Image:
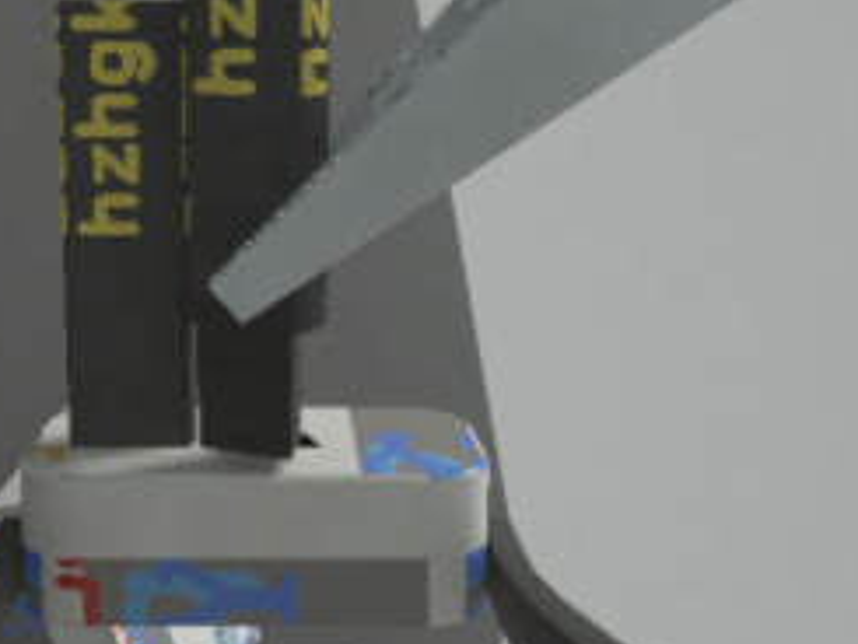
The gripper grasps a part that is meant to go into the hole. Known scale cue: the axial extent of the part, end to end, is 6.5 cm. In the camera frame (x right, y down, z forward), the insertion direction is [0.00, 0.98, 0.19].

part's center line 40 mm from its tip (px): [256, 87]

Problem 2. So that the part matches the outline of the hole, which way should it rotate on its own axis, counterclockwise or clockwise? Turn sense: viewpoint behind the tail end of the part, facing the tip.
counterclockwise

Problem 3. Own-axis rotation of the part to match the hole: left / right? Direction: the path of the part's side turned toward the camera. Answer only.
right
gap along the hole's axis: 2 mm
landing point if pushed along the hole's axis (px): [258, 459]
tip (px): [258, 445]

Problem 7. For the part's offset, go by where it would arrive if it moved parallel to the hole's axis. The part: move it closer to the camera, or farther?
Farther

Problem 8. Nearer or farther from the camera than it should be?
nearer
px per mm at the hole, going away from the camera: 2.2
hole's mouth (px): [274, 440]

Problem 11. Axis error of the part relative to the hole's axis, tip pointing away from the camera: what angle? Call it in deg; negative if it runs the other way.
3
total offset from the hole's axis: 8 mm
